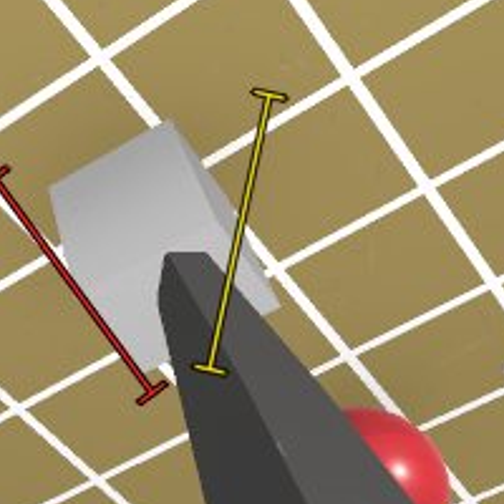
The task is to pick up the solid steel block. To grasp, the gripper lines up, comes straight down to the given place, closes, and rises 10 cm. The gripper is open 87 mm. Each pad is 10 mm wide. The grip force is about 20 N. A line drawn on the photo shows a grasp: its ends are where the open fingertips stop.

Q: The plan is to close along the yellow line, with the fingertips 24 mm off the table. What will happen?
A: It slips out as the fingers close.
